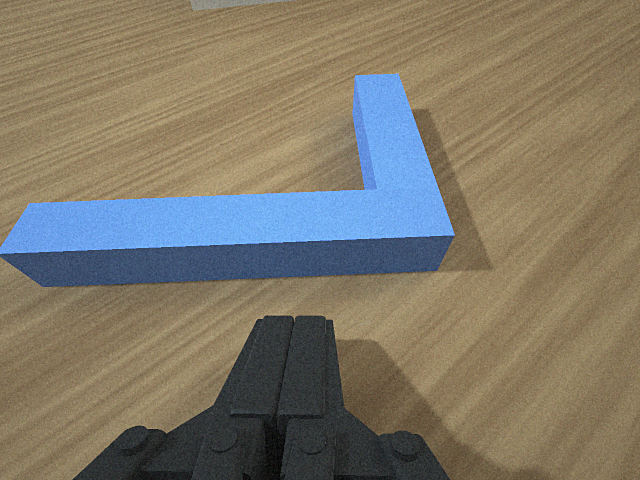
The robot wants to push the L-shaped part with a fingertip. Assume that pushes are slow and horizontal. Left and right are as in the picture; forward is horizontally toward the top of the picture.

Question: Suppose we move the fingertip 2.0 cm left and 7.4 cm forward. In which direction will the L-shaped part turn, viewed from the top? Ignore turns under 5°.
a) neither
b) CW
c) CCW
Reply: b

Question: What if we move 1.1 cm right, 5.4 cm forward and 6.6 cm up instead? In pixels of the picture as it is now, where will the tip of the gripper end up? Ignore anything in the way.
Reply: (327, 22)
